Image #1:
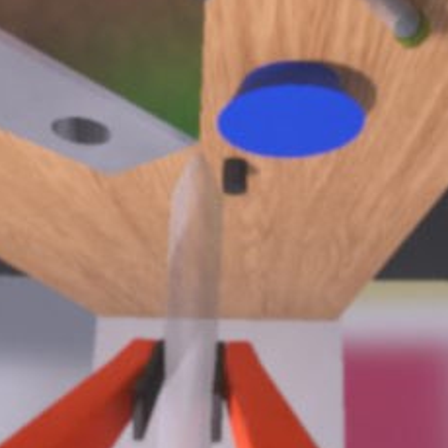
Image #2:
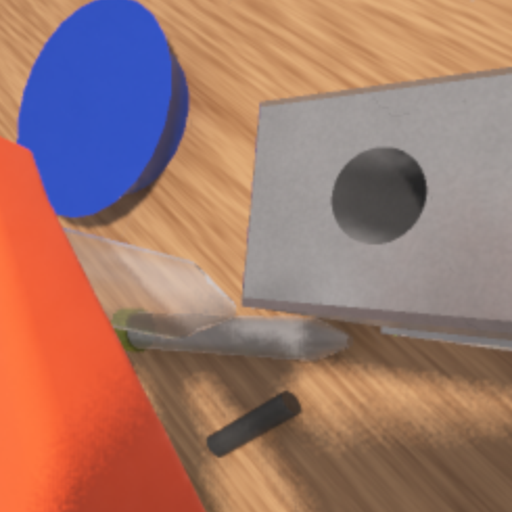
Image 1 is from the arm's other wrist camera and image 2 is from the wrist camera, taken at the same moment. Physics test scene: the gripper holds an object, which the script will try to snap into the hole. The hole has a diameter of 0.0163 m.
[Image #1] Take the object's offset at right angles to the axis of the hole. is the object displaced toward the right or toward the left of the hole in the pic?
toward the right
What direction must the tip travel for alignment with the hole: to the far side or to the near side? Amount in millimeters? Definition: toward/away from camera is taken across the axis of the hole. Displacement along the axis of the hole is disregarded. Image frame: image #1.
0 mm
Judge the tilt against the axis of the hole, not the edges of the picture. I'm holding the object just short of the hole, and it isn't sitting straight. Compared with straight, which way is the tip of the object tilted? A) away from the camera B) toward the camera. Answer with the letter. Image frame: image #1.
B
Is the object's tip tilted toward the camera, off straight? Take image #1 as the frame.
Yes.
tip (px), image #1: [199, 154]
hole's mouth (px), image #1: [82, 131]
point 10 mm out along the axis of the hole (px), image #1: [78, 165]
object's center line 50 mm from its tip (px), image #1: [191, 329]
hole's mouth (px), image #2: [377, 195]
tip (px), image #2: [228, 310]
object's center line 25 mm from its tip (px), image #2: [126, 287]
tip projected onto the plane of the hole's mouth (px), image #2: [239, 311]
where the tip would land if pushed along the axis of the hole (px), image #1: [200, 145]
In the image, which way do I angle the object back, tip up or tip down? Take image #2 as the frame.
Tip up
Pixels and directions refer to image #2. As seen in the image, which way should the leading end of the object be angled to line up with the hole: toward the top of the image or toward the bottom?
top
